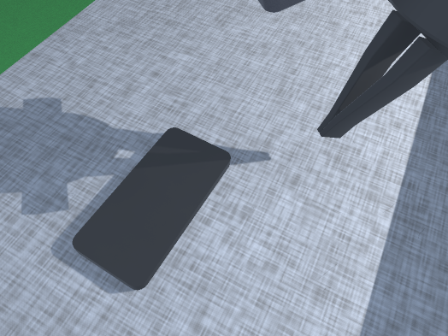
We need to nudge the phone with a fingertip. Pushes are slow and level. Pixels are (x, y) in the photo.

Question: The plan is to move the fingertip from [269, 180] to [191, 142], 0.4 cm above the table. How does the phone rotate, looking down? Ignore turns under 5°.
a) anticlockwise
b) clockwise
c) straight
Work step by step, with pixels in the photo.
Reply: In the photo, it goes mostly left.
The center of mass is at [158, 198].
The push's line passes above the center of mass.
Pushing left, above the center of mass, turns it counterclockwise.
Answer: a
